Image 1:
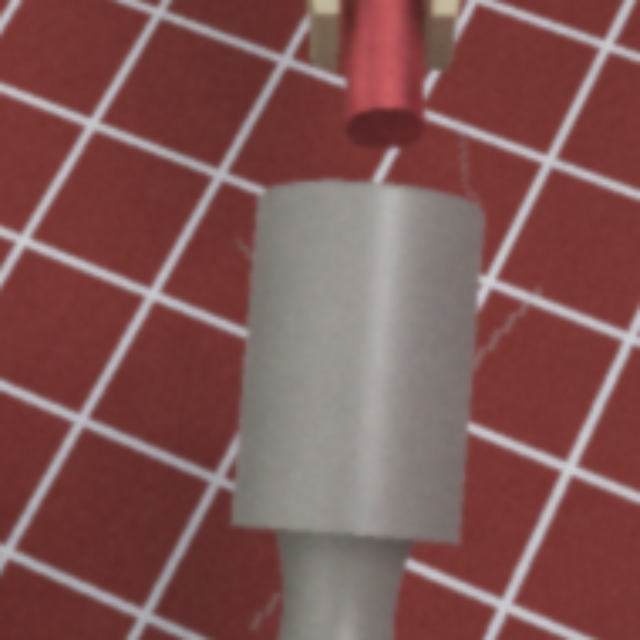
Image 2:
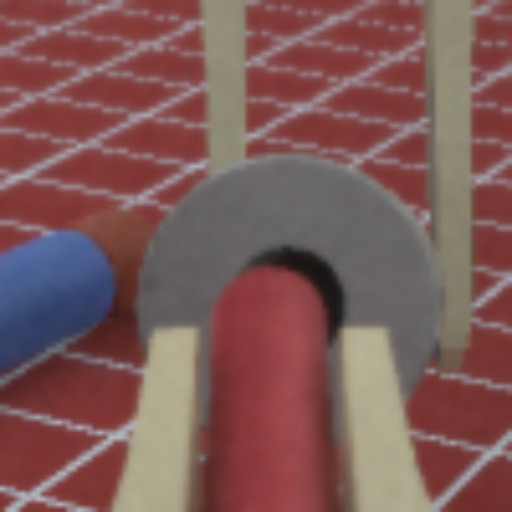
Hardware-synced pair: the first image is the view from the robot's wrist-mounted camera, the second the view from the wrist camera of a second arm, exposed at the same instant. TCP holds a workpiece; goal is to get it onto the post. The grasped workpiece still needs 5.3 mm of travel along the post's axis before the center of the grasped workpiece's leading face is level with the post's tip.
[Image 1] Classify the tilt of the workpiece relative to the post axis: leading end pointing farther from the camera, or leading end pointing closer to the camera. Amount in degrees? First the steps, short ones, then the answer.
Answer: If it were straight, the workpiece would be seen about 61° from end-on
It's seen about 79° from end-on
Its rear end leans 79 - 61 = 18° farther from the camera, so its leading end points closer to the camera
So: 18° closer
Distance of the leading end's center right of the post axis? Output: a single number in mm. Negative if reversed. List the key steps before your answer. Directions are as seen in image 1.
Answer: Leading end at [371, 204], post at [385, 128]
Gap along the axis ≈ 5.3 mm
Pushed straight on, it lands at [371, 136]
Its miss has a component of 13.9 px left
Scale that way ≈ 14.38 px/mm
Offset = 13.9 / 14.38 = 1.0 mm
So: -1.0
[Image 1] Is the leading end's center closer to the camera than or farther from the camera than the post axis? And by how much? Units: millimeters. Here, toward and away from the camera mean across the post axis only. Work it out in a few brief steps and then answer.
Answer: Image 1: leading end at [371, 204], post at [385, 128]
Image 2: leading end at [287, 305], post at [269, 321]
Let g be the gap along the axis, d the offset away from image 1's camera, and s the offset to the right in image 1
s ≈ -1.0 mm
In image 1 it looks 5.1 mm out along the axis: 0.86 g + 0.51 d = 5.1
In image 2 it looks 0.8 mm out along the axis: 0.33 g - 0.94 d + 0.04 s = 0.8
Solving: g = 5.3 mm, d = 1.0 mm
So: 1.0 mm farther
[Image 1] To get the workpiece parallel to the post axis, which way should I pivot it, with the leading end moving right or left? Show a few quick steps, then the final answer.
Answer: Leading end at [371, 204]
20 mm back along its center line: [348, 493]
If it were straight, that would be at [372, 477]
The difference has a component of 25.8 px left
At about 14.94 px/mm, that's 25.8 / 14.94 = 1.7 mm
Its rear end leans asin(1.7 / 20) = 5° that way, so its leading end points right
So: left
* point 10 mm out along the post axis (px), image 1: [386, 258]
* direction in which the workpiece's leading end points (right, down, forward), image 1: [0.08, -1.00, 0.02]
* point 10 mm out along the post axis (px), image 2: [268, 258]
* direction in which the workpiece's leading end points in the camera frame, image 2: [-0.08, -0.05, -1.00]
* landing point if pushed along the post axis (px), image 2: [288, 340]
